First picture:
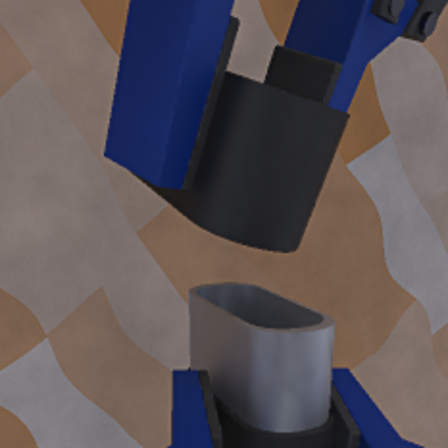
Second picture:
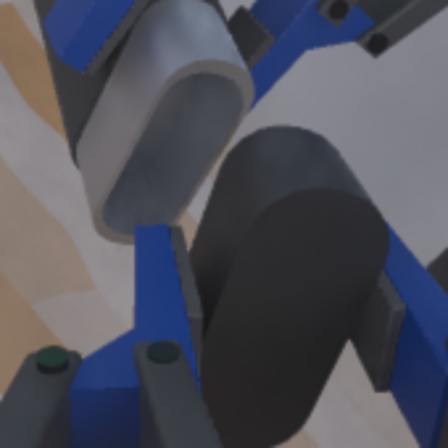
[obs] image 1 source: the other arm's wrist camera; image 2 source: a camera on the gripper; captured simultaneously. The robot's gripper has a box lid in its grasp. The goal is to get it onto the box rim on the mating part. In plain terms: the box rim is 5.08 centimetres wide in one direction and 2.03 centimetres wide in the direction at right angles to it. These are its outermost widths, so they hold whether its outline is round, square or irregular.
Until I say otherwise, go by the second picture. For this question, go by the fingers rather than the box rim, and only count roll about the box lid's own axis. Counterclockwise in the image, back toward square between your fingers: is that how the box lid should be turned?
Yes

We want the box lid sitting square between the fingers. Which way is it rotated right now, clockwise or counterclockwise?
Right now it's rotated clockwise, by 16°.

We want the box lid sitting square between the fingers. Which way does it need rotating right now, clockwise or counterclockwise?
It needs rotating counterclockwise, by 16°.

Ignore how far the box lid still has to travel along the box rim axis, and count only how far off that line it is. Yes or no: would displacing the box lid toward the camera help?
Yes

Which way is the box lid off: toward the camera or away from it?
Away from the camera, 8.9 mm.

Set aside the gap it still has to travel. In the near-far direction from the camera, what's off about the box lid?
It's too far from the camera.

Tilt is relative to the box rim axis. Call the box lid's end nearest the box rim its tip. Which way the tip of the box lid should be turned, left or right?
It should be turned to the left.

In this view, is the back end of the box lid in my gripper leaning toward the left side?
Yes

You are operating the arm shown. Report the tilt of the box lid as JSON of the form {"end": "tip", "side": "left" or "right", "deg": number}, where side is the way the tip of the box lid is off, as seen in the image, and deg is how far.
{"end": "tip", "side": "right", "deg": 2}

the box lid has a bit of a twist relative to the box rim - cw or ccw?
ccw

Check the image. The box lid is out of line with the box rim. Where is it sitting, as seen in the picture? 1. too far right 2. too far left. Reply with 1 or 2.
1

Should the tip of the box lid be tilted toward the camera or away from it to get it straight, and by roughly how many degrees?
Toward the camera, 19°

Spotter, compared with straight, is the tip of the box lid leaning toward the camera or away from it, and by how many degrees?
Away from the camera, 19°
